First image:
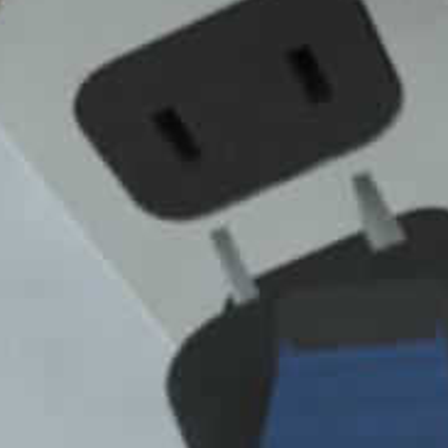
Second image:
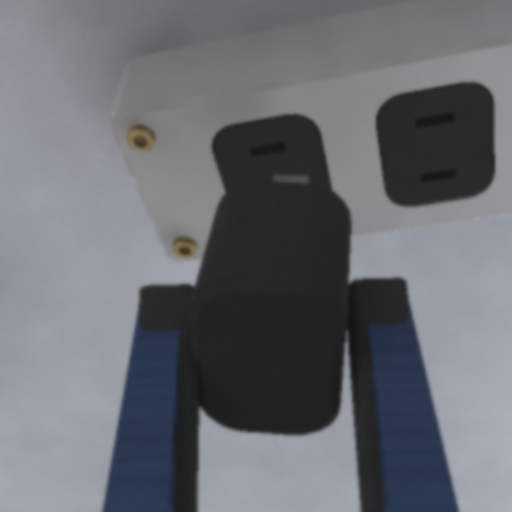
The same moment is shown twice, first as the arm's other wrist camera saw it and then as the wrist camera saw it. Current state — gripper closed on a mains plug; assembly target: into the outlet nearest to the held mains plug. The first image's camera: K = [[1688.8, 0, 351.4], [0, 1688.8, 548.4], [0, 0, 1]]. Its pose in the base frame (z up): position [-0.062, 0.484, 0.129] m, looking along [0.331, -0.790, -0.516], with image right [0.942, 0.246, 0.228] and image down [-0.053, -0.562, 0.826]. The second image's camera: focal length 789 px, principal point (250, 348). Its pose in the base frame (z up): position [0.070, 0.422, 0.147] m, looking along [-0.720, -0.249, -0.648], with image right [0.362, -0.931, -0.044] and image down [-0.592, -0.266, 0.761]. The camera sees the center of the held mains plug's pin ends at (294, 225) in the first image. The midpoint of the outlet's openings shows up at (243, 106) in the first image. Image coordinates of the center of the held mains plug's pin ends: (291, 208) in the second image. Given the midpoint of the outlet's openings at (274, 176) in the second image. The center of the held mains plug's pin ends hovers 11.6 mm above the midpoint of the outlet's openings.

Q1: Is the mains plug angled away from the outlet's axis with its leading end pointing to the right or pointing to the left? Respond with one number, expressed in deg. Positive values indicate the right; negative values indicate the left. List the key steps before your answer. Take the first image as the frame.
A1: Leading end at (294, 225)
10 mm back along its center line: (334, 303)
If it were straight, that would be at (320, 314)
The difference has a component of 15.8 px to the right
At about 12.26 px/mm, that's 15.8 / 12.26 = 1.3 mm
Its rear end leans asin(1.3 / 10) = 7° that way, so its leading end points to the left
So: -7

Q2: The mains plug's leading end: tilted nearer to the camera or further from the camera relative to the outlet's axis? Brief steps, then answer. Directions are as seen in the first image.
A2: If it were straight, the mains plug would be seen about 48° from end-on
It's seen about 44° from end-on
Its rear end leans 48 - 44 = 4° nearer to the camera, so its leading end points further from the camera
So: further

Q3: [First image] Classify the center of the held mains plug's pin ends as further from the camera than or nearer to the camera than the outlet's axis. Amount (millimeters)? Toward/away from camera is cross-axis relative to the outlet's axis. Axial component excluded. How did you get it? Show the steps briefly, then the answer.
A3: The first image: leading end at (294, 225), outlet at (243, 106)
The second image: leading end at (291, 208), outlet at (274, 176)
Let g be the gap along the axis, d the offset away from the first image's camera, and s the offset to the right in the first image
s ≈ 1.4 mm
In the first image it looks 10.5 mm out along the axis: 0.69 g + 0.72 d = 10.5
In the second image it looks 3.3 mm across the axis (right is positive): 1.0 d - 0.05 s = 3.3
Solving: g = 11.7 mm, d = 3.4 mm
So: further, 3.4 mm

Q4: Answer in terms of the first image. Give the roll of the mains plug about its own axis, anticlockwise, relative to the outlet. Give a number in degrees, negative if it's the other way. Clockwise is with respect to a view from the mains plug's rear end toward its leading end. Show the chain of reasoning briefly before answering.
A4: Across its leading end, its midline runs from (216, 255) to (372, 195)
Matched to the outlet, that would run from (222, 266) to (368, 183)
So it's rolled about 11° clockwise
So: -11

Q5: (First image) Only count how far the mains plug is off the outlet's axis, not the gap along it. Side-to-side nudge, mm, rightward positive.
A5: -1.4 mm

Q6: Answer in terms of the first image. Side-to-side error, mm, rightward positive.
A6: 1.4 mm
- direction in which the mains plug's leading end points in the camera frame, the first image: [-0.34, -0.75, 0.57]
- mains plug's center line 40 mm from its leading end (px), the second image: (269, 353)
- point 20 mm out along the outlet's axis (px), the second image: (271, 244)
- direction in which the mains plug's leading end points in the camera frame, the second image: [0.12, -0.67, 0.73]
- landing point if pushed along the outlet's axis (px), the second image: (291, 170)
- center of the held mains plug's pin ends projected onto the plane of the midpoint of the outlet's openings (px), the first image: (267, 129)
